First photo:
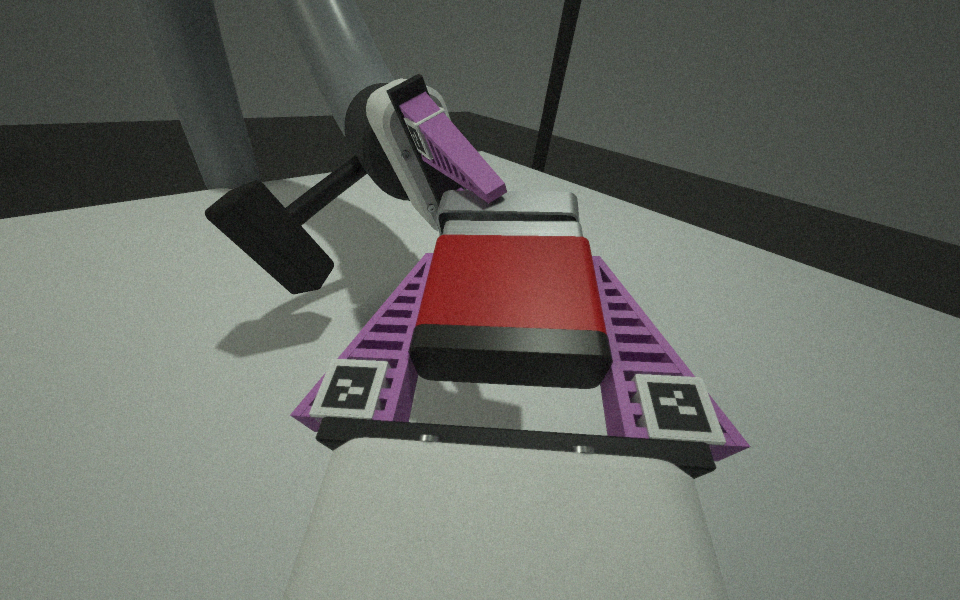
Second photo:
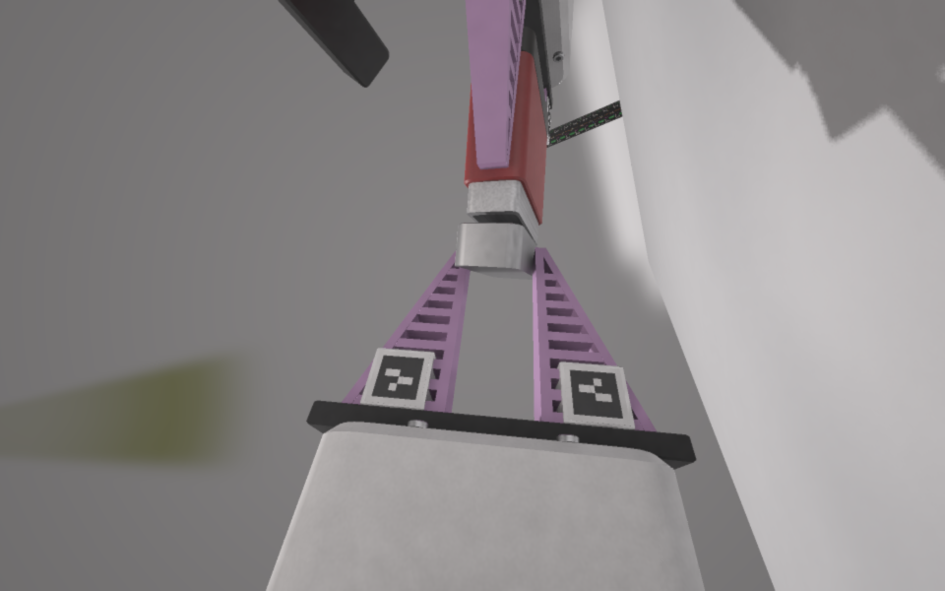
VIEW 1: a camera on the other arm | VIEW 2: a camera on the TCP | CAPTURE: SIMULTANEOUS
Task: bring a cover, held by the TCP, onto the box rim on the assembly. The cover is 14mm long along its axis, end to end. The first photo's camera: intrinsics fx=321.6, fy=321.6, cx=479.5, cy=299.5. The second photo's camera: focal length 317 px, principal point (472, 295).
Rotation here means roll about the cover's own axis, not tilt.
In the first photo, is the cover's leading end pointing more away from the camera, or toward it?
Toward

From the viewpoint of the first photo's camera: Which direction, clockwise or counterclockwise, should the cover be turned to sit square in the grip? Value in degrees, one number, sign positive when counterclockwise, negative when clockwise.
13
